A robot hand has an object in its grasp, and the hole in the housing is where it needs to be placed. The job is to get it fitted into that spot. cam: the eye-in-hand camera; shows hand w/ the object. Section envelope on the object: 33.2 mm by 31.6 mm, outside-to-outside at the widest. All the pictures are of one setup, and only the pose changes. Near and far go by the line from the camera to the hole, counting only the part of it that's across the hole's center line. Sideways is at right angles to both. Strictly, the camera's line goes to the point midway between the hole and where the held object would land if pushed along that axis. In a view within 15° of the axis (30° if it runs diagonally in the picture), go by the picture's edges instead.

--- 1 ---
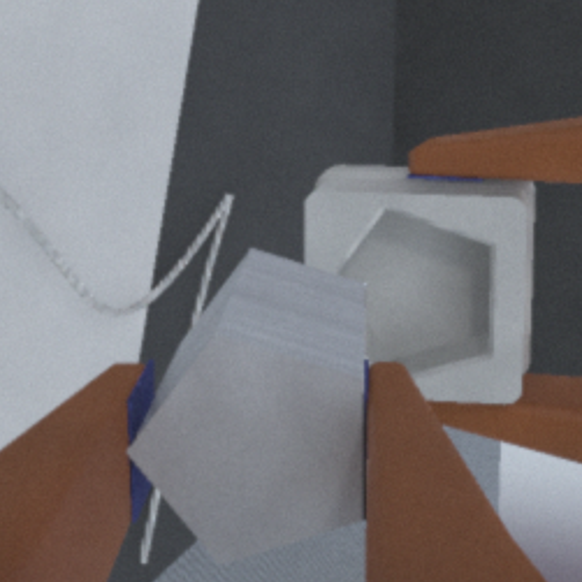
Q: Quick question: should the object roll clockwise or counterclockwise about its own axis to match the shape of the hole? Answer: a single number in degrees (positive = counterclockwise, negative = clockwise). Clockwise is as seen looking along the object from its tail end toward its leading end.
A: 0
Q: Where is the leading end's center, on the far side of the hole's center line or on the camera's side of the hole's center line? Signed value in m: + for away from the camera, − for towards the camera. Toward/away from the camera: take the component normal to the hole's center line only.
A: 0.010
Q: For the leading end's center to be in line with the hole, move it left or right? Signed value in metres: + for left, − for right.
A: -0.017
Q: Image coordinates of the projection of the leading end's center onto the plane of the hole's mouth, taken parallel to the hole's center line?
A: (313, 300)

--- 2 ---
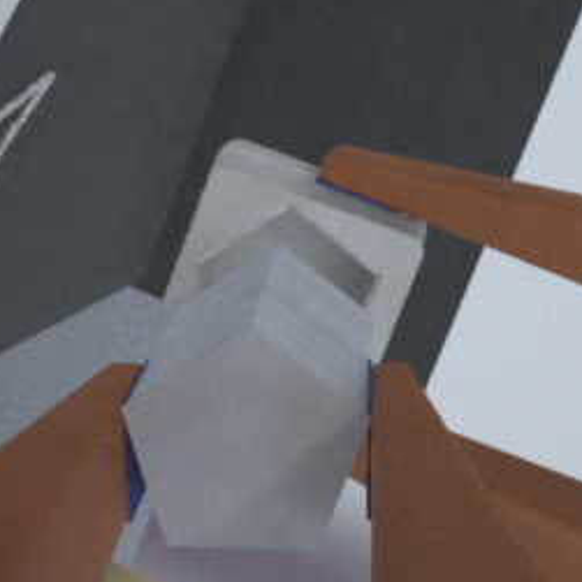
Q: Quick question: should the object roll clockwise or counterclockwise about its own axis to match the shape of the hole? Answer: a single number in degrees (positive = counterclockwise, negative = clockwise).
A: 0
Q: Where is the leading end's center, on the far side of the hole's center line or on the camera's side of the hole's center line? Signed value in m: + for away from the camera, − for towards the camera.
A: 0.000
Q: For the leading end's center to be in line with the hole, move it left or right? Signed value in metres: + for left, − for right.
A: 0.000
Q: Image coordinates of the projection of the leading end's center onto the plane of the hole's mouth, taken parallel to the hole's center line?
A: (285, 301)

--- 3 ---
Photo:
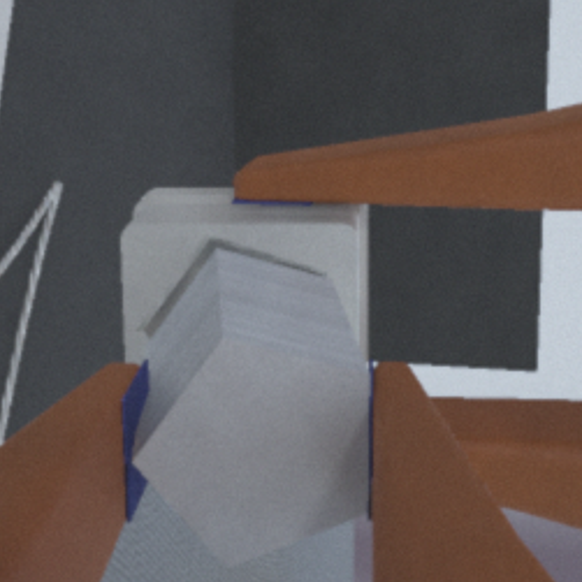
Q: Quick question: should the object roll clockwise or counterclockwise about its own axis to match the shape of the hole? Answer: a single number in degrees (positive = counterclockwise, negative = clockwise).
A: 0
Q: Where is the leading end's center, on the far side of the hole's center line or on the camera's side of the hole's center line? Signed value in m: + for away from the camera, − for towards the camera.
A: -0.004
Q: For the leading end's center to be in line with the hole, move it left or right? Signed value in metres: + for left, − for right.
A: 0.002
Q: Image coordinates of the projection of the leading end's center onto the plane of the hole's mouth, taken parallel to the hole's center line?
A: (258, 314)

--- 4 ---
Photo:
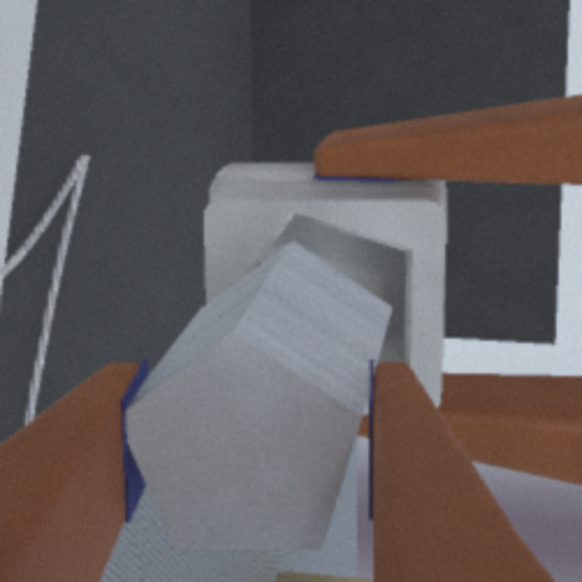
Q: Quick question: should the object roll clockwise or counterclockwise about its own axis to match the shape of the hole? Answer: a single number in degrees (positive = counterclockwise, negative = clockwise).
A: 15
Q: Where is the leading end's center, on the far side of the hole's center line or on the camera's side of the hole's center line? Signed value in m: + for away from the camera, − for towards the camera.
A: 0.002
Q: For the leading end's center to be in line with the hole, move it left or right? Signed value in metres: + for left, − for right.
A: -0.004
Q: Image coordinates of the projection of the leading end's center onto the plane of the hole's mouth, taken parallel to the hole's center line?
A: (302, 315)

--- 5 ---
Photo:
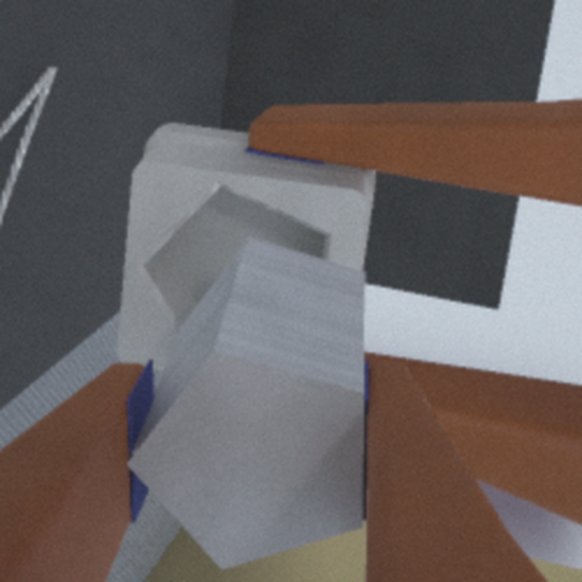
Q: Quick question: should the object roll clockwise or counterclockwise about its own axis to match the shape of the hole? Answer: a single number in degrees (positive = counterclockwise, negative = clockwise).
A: -8
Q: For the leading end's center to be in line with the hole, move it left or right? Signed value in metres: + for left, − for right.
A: 0.010
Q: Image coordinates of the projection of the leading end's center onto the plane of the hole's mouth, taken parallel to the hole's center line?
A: (291, 287)

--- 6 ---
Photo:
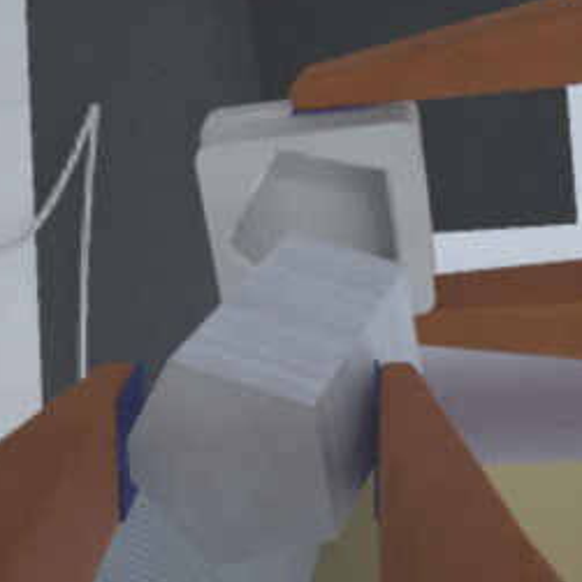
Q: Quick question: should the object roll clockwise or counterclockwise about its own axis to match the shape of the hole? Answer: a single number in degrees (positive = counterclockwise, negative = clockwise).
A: 0
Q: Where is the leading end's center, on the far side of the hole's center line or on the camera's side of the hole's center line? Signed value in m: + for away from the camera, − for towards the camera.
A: 0.003
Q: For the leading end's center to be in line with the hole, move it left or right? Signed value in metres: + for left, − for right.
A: 0.004
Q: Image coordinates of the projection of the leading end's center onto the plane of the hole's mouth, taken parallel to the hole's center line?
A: (338, 246)

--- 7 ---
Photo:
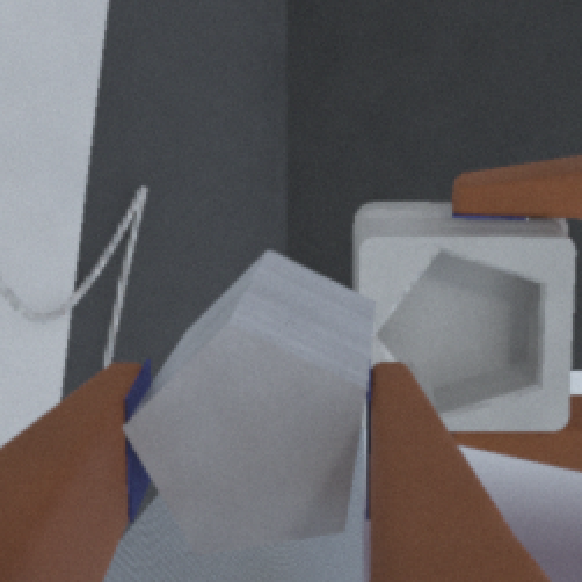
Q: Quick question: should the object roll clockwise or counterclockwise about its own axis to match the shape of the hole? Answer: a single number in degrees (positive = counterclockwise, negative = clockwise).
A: 8
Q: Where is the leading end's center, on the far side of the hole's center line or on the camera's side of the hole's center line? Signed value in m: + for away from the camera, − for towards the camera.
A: -0.009
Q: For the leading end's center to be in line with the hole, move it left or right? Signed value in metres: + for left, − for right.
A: -0.034
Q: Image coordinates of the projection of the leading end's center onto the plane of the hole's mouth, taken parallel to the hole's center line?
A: (297, 296)

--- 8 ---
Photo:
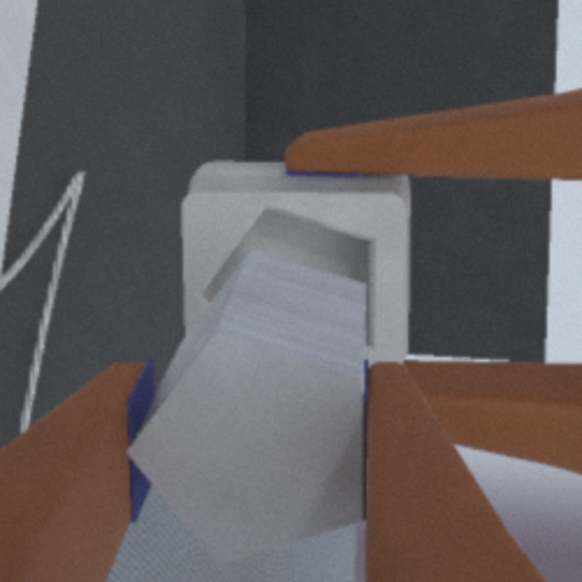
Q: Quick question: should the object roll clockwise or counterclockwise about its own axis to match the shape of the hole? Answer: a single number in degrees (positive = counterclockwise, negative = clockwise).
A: 0
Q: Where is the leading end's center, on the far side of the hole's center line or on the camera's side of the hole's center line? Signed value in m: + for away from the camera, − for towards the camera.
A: 0.000
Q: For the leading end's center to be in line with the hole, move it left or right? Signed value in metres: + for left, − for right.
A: 0.000
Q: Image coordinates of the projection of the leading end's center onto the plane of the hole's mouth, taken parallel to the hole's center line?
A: (294, 295)
